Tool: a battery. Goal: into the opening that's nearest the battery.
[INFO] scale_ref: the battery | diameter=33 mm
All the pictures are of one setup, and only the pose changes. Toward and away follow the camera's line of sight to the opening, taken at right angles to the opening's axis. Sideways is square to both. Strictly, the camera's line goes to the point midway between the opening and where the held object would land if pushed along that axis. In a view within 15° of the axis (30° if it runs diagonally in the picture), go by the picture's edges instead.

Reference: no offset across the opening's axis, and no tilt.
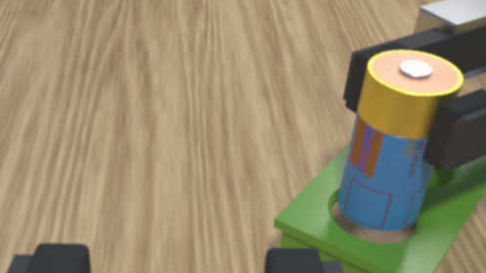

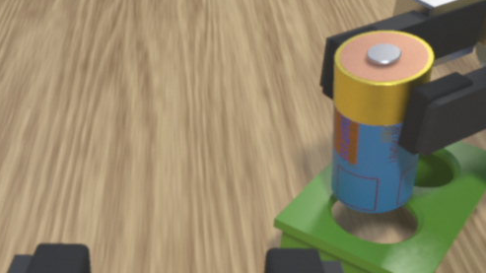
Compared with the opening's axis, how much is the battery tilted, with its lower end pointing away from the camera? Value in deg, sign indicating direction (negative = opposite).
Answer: 8

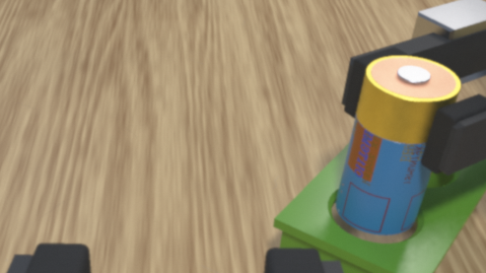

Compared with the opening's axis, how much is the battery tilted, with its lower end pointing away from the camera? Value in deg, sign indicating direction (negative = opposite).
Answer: 0
